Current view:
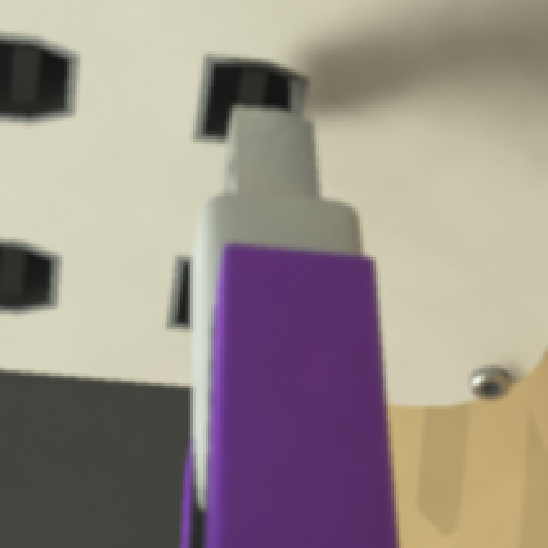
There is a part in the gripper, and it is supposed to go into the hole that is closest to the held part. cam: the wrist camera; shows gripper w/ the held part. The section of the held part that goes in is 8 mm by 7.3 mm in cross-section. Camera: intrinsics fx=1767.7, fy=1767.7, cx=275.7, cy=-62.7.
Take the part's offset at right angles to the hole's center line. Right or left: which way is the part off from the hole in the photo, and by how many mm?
Right, 1.6 mm

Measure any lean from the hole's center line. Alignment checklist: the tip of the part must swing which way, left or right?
right
